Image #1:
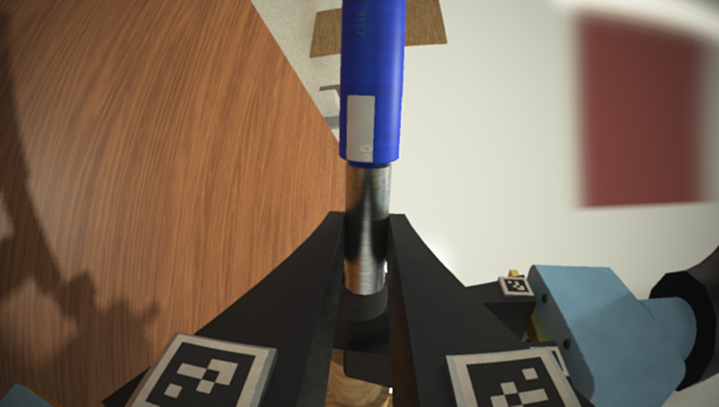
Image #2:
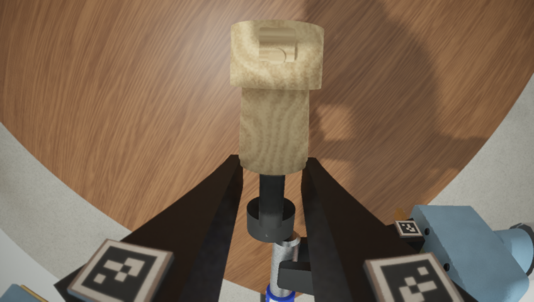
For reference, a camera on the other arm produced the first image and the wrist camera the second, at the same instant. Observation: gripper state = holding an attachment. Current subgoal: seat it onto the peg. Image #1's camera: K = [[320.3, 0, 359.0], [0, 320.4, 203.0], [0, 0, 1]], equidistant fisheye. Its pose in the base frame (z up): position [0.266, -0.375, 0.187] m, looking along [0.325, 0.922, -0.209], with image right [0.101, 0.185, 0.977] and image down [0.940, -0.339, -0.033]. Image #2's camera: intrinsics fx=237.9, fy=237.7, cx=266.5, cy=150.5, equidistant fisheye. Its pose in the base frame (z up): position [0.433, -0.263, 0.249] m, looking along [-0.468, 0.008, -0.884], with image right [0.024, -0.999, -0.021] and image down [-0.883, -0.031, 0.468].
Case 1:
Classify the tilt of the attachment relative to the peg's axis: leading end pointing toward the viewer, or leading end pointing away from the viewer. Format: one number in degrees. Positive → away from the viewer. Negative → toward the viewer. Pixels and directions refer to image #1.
0
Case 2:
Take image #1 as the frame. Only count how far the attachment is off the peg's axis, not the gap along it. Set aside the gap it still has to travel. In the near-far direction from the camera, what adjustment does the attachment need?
Move it nearer the camera.
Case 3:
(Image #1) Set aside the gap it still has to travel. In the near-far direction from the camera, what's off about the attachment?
It's too far from the camera.
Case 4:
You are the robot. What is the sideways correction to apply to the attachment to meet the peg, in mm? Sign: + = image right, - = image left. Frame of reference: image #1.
+2 mm
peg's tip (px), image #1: (364, 287)
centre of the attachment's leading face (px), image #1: (358, 276)
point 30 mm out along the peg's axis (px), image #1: (361, 341)
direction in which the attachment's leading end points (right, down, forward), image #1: [0.03, -0.94, -0.35]
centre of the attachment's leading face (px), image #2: (270, 227)
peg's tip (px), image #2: (286, 234)
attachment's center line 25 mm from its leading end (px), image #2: (271, 188)
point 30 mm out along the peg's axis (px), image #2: (291, 186)
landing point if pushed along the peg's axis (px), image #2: (270, 230)
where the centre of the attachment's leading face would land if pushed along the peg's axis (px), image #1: (358, 273)
